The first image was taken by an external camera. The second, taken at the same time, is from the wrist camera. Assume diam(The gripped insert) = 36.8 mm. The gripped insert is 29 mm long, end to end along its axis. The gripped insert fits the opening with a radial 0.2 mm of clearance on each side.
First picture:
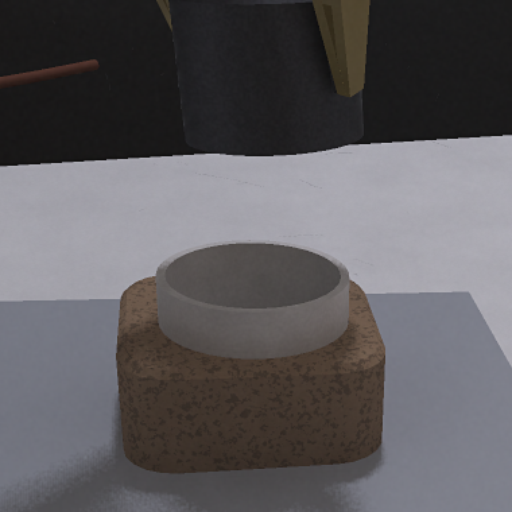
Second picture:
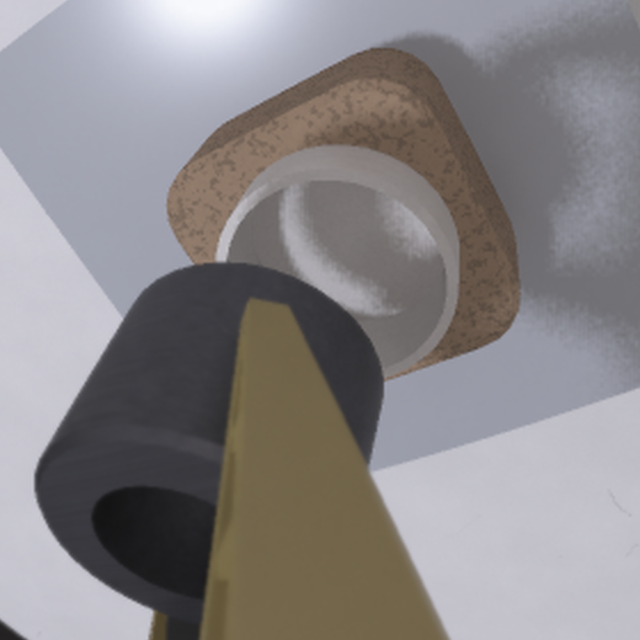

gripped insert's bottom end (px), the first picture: (275, 135)
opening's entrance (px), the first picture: (254, 273)
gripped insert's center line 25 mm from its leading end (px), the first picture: (265, 10)
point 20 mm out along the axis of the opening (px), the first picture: (252, 184)
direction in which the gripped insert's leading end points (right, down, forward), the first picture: [0.00, 0.90, 0.43]
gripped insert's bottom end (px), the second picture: (249, 374)
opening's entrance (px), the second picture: (334, 284)
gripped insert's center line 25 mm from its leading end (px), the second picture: (191, 518)
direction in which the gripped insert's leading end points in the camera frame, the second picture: [0.28, -0.60, 0.74]
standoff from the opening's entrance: 28.9 mm
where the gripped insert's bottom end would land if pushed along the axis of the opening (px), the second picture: (292, 269)
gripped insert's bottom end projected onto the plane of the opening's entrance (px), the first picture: (276, 264)

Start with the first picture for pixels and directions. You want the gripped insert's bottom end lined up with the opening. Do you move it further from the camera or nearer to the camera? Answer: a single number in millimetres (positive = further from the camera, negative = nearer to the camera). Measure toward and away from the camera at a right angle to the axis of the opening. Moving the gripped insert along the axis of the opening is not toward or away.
-5.5

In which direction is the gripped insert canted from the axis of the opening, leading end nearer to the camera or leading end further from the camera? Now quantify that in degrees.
nearer, 3.4°

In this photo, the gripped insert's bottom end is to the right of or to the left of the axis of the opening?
right

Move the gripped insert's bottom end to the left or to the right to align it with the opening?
left

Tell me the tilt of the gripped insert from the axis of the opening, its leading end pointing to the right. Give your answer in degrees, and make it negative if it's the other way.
+4.3

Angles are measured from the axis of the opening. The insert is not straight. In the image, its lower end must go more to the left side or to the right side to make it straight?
left

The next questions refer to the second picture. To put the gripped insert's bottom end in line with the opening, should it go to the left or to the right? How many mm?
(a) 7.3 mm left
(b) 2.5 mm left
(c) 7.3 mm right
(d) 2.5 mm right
c

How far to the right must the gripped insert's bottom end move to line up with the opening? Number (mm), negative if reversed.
+7.3
